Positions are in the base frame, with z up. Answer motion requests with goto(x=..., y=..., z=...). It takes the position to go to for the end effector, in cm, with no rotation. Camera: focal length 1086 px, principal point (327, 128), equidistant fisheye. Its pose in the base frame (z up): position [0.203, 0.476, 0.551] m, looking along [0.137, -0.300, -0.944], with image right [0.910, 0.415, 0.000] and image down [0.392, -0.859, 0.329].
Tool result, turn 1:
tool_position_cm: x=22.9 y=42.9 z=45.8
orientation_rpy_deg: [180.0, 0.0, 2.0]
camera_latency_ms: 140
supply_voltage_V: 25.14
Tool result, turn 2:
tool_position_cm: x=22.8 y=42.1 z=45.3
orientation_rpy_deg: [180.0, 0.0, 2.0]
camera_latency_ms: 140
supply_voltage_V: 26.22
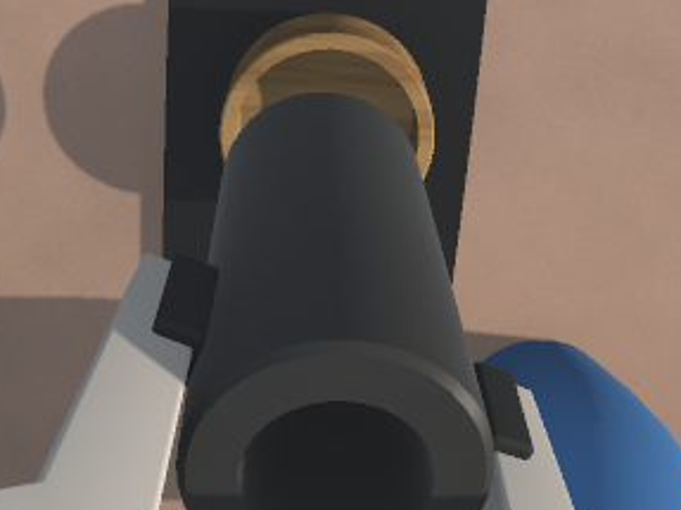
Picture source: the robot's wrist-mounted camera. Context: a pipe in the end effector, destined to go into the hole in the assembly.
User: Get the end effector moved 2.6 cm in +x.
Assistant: goto(x=25.4, y=42.1, z=45.3)
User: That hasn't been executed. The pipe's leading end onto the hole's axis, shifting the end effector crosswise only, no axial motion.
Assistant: goto(x=22.8, y=42.2, z=45.3)
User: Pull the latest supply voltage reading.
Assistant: 26.22 V
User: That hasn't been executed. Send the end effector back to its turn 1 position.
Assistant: goto(x=22.9, y=42.9, z=45.8)
